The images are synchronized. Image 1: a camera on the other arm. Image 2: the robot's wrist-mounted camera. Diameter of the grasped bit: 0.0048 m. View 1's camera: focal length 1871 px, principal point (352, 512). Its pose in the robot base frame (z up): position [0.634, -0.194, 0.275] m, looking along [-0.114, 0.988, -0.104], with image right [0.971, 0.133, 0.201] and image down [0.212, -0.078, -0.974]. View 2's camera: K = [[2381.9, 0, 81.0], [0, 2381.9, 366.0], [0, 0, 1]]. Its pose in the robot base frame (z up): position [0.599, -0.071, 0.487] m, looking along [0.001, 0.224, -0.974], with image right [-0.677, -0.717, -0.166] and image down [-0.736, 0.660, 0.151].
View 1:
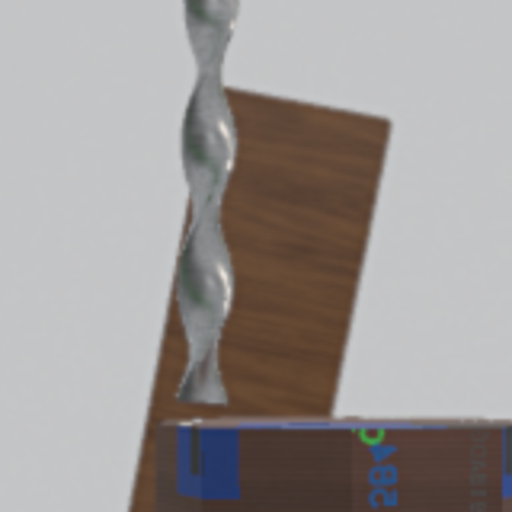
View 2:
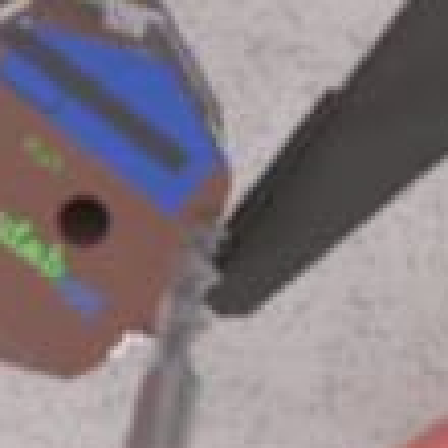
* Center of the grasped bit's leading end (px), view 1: (202, 403)
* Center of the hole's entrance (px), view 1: (310, 422)
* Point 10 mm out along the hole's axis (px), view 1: (310, 309)
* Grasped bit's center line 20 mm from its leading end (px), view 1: (207, 171)
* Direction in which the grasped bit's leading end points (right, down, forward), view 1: [-0.02, 1.00, -0.05]
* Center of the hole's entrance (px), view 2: (83, 221)
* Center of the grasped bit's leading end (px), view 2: (203, 229)
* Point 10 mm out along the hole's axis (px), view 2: (81, 247)
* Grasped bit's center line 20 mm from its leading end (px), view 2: (187, 304)
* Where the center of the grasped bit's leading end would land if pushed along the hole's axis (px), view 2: (203, 225)
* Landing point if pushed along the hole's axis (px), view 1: (202, 424)
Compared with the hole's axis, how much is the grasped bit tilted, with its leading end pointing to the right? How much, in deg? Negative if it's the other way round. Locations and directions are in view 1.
-1
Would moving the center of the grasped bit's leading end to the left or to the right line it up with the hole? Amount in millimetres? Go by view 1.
9 mm right
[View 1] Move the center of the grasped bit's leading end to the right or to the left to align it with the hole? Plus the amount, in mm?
9 mm right
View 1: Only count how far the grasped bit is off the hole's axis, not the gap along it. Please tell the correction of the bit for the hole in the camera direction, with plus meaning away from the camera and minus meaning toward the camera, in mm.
+6 mm
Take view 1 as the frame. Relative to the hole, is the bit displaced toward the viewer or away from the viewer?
Toward the viewer
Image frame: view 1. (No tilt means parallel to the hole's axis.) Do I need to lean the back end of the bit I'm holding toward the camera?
Yes.
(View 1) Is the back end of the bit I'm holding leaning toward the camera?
No.
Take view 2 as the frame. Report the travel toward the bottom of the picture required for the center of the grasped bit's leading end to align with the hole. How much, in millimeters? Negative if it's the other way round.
0
